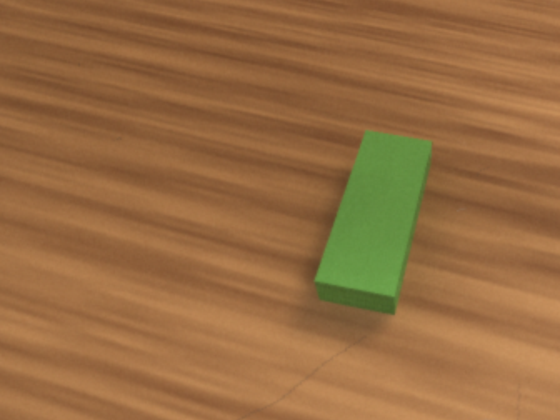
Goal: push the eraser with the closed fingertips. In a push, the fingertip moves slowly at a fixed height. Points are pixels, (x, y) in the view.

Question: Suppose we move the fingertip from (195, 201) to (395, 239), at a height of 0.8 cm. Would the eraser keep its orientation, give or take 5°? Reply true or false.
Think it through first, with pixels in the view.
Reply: In the view, it goes mostly right.
The center of mass is at (379, 215).
The push's line passes below the center of mass.
Pushing right, below the center of mass, turns it counterclockwise.
Answer: false
